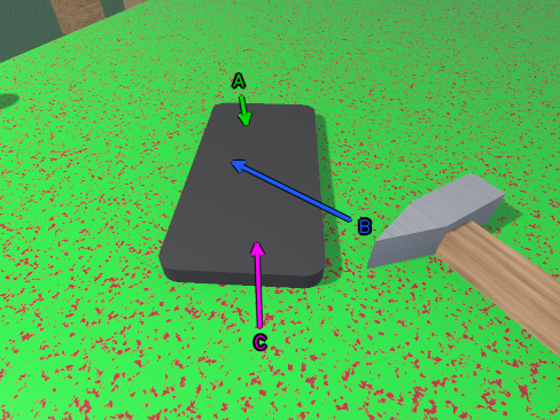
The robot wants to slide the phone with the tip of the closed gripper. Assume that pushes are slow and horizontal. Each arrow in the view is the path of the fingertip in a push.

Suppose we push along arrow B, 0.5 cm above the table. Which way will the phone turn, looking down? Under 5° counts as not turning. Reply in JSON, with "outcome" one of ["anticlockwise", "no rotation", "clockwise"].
{"outcome": "clockwise"}
